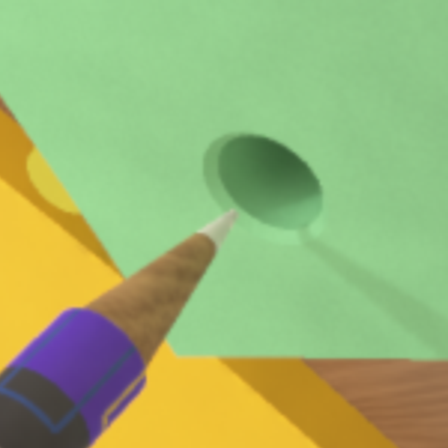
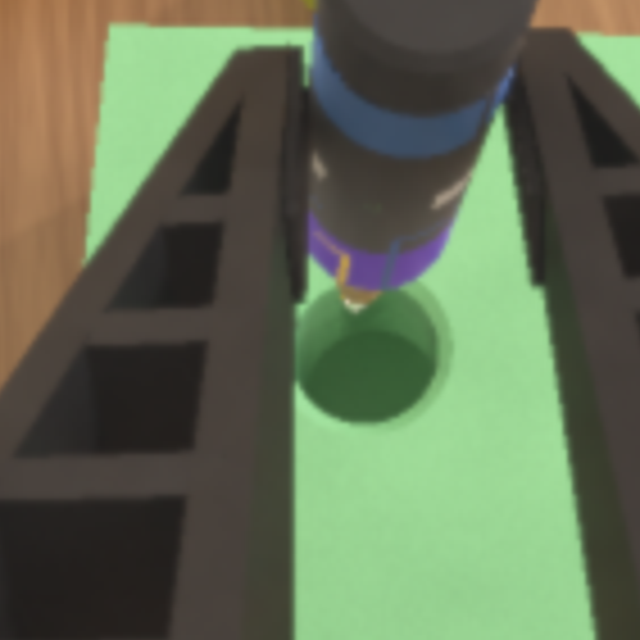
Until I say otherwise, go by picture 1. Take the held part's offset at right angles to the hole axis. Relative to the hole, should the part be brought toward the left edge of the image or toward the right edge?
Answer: It should be brought toward the right edge.
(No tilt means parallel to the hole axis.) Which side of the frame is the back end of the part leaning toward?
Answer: Left
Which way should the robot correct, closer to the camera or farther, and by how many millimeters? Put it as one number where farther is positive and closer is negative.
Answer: -4.0 mm
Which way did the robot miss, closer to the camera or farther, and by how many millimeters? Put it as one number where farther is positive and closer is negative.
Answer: +4.0 mm
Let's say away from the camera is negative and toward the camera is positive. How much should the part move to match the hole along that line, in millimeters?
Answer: +4.0 mm
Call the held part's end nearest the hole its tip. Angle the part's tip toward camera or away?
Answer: toward
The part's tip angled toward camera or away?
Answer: away
